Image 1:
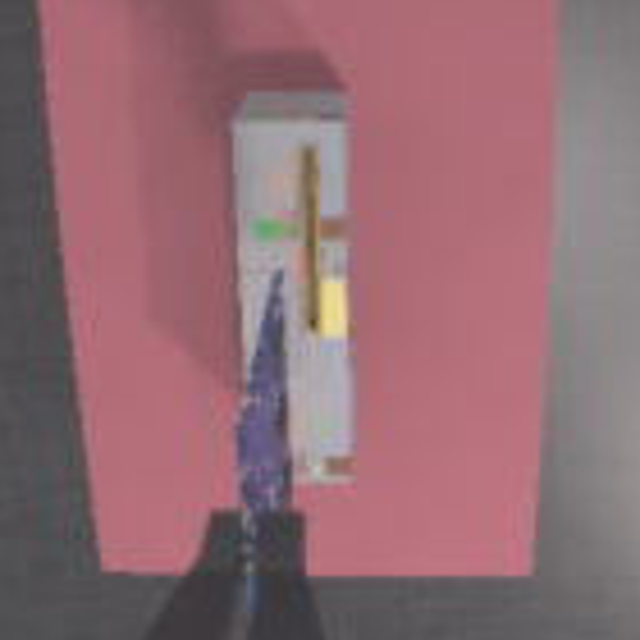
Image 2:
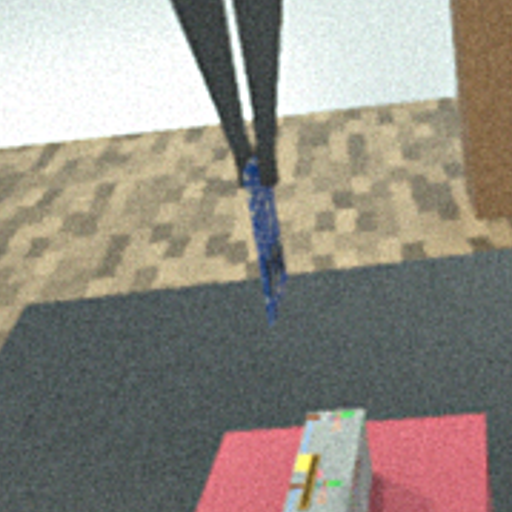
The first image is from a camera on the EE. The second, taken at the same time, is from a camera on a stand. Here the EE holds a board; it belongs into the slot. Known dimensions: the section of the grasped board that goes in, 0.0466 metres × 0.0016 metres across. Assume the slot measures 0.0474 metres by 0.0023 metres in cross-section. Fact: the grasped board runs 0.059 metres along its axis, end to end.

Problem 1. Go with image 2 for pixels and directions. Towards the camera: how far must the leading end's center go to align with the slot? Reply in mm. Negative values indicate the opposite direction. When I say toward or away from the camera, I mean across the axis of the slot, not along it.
-0.1
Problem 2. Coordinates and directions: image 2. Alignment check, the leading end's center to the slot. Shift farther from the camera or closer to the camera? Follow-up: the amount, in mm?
Farther, 0.1 mm
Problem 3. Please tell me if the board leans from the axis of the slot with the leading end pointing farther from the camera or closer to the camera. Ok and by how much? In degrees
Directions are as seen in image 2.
Closer, 0.2°
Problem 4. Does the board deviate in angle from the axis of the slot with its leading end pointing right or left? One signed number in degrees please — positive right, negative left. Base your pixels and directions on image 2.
-0.1
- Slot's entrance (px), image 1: (310, 243)
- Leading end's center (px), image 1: (284, 385)
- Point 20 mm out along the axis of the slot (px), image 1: (305, 271)
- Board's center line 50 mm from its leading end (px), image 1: (256, 531)
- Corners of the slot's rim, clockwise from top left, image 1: (303, 151), (312, 151), (318, 329), (309, 330)
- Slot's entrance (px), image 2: (309, 479)
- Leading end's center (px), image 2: (279, 305)
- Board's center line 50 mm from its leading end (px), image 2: (258, 180)
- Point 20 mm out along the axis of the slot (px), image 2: (302, 438)
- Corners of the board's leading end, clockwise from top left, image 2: (285, 285), (289, 285), (274, 326), (270, 326)
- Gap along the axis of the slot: 80.0 mm
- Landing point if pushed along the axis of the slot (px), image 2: (309, 479)
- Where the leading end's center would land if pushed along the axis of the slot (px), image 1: (310, 242)
